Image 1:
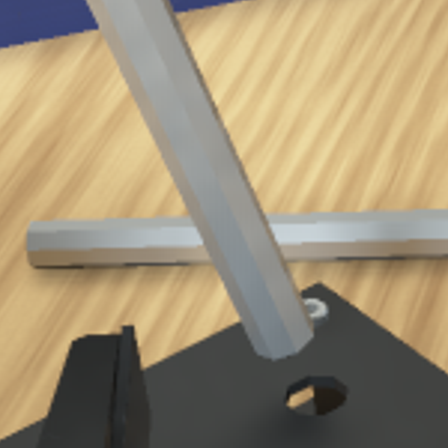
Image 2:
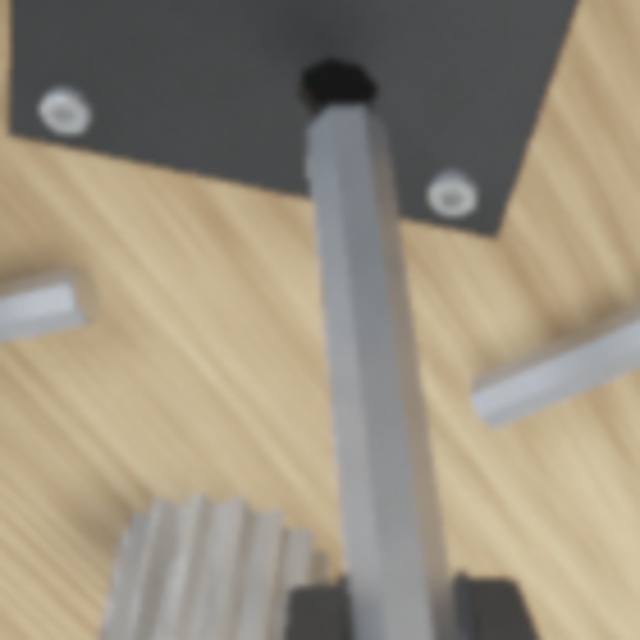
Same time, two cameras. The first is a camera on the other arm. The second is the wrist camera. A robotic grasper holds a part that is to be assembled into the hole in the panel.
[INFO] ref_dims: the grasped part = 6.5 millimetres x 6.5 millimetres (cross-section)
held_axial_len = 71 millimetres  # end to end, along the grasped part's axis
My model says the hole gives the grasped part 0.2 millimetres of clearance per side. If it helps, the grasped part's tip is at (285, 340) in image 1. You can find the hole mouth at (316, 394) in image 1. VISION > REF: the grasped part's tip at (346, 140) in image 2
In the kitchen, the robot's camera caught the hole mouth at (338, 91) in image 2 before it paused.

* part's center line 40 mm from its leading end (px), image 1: (138, 22)
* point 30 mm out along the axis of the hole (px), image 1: (292, 164)
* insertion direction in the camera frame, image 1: [0.04, 0.76, 0.64]
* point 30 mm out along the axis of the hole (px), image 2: (293, 351)
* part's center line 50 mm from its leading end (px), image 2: (394, 555)
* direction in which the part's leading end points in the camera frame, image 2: [-0.05, -0.74, 0.67]
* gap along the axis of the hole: 8.2 mm
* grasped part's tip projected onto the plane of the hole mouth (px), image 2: (357, 73)
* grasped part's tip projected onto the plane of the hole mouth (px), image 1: (292, 398)
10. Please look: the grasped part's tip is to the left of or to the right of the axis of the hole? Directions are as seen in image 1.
left
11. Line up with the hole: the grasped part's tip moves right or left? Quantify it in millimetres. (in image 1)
right, 2.7 mm
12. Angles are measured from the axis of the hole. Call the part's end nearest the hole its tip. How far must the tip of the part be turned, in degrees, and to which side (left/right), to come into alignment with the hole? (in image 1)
15 degrees, left
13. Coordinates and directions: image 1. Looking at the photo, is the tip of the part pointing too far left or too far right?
It's pointing too far right.
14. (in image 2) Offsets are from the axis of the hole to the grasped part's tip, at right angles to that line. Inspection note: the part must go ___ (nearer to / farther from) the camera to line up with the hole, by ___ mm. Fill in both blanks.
Farther from, 2.3 mm
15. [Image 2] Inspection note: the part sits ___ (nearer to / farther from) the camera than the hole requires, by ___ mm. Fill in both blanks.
Nearer to, 2.3 mm
